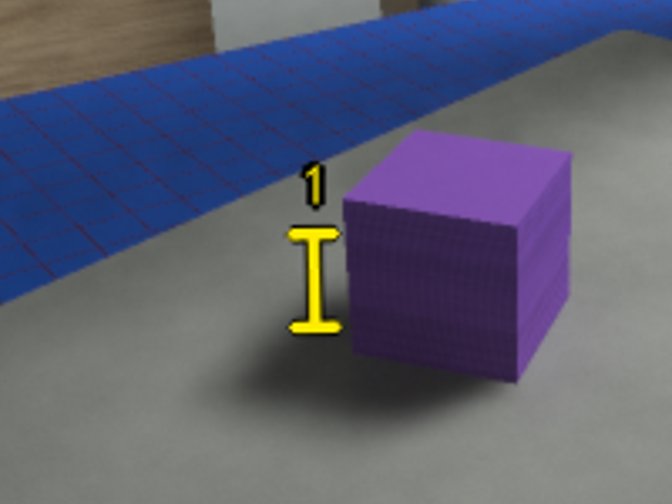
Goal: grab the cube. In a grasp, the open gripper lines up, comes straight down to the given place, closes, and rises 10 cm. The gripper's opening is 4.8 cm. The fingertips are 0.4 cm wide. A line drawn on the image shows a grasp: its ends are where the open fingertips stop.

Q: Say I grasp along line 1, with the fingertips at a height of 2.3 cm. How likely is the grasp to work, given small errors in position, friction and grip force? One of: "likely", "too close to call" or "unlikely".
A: unlikely
